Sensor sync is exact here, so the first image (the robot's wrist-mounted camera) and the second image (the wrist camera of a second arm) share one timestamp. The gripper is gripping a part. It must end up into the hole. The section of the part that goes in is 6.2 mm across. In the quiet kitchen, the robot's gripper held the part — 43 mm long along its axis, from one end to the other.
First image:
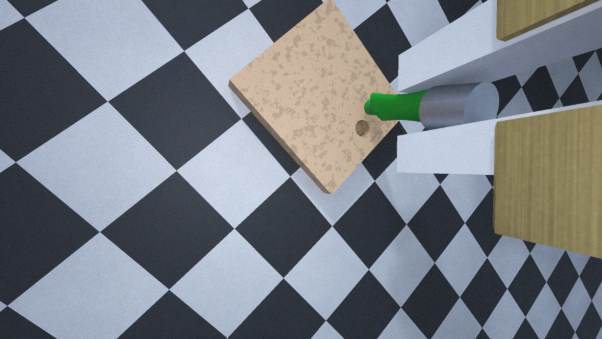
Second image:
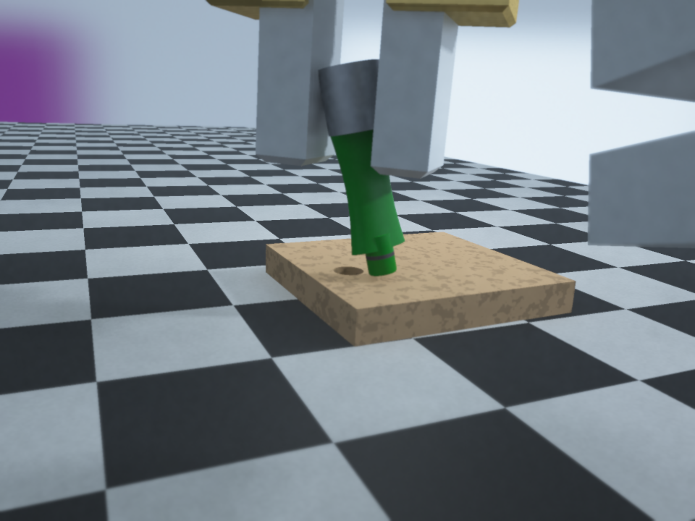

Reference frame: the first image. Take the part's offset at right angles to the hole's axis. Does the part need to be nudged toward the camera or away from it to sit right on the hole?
Toward it
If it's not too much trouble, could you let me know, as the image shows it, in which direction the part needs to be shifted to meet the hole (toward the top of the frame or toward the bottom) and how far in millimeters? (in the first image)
Toward the bottom of the frame, 7.4 mm
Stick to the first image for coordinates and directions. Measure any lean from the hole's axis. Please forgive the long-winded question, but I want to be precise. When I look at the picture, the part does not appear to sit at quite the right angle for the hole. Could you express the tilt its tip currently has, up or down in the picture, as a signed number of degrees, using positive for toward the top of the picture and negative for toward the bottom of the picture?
+13°
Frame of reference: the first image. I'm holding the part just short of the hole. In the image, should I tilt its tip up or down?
Down
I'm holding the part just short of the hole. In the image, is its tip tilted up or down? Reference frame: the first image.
Up
